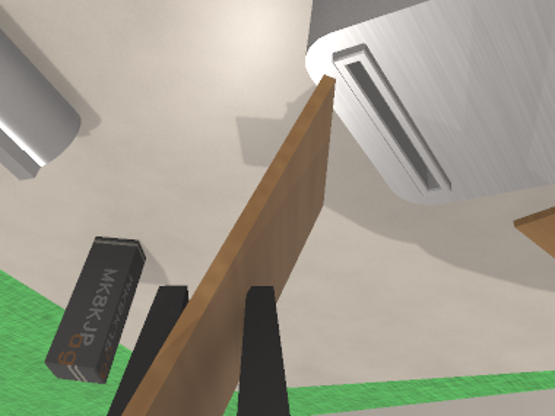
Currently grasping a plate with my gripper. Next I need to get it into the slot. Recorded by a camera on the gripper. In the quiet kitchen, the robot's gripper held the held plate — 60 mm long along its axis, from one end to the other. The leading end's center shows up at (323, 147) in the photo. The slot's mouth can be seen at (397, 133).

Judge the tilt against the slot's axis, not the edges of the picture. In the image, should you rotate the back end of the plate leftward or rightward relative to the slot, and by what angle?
Rightward, 20°

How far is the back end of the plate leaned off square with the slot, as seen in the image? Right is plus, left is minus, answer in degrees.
-20°

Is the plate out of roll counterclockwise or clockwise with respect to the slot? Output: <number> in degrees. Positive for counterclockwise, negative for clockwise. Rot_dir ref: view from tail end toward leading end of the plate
-31

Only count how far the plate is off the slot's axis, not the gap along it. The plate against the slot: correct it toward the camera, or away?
away

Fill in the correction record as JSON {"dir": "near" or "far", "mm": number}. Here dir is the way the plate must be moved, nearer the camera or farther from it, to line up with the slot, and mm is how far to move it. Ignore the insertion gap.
{"dir": "far", "mm": 3.6}

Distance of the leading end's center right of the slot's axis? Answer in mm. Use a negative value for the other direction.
-16.7

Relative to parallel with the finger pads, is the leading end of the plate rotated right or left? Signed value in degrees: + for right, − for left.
+27
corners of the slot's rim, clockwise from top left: (346, 66), (359, 62), (439, 188), (429, 191)
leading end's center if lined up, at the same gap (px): (399, 161)
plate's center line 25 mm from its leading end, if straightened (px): (315, 258)
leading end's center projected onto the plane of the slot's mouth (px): (326, 120)
